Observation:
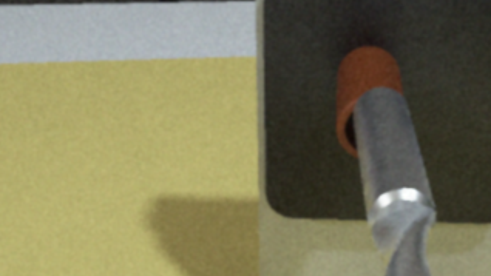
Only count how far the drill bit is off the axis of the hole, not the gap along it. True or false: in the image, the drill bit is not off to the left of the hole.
True

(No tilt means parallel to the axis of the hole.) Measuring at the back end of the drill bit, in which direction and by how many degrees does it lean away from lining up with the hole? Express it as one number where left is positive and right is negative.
-3°

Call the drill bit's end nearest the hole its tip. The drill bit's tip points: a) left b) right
a

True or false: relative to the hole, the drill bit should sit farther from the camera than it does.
True

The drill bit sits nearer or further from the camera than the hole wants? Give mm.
Nearer, 4 mm.

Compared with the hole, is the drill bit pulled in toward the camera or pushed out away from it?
Pulled in
